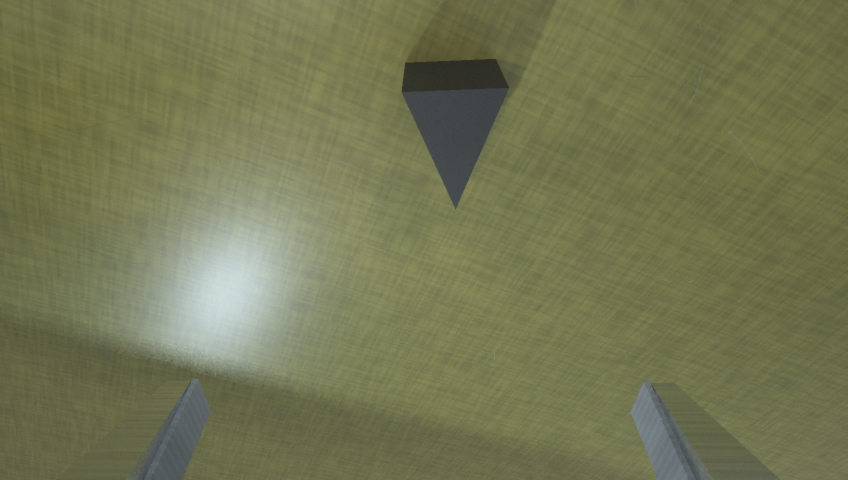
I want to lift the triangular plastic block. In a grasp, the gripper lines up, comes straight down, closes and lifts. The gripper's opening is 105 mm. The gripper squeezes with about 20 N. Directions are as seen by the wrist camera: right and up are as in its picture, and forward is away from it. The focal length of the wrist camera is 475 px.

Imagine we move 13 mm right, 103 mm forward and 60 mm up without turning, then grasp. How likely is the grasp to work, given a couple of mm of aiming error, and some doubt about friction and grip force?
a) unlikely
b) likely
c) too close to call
c
